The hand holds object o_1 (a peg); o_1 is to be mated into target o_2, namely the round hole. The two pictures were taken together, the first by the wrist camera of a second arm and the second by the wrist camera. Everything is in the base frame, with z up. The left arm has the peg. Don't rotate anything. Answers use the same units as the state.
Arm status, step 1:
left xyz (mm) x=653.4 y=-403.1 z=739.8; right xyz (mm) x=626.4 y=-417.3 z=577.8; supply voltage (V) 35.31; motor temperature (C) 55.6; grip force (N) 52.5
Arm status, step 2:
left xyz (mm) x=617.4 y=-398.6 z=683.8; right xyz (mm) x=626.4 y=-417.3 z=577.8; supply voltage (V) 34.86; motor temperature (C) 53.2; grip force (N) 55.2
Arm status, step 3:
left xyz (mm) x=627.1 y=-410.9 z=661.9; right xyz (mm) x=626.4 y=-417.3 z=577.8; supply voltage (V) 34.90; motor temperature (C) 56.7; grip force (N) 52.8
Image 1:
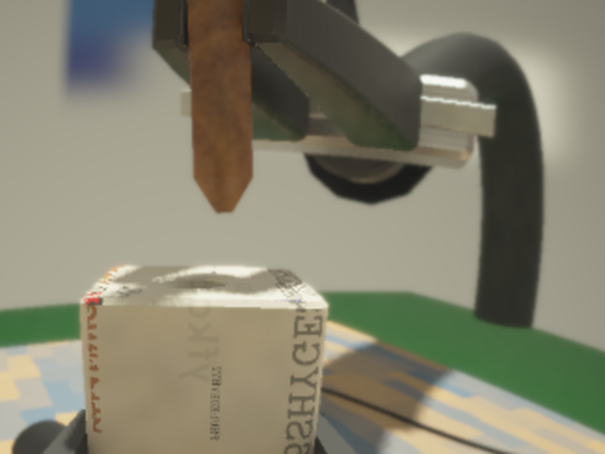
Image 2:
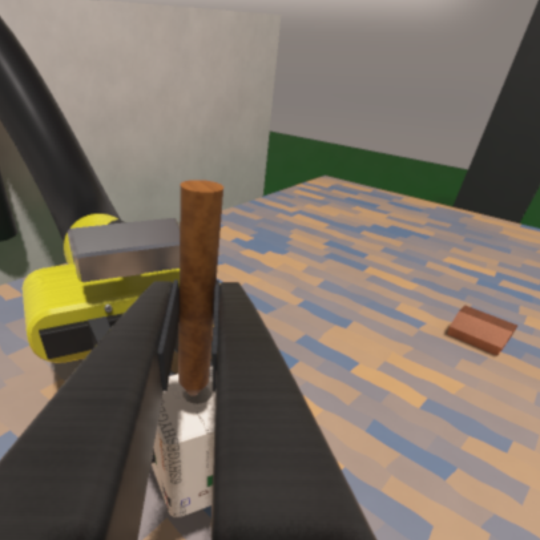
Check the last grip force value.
52.8 N
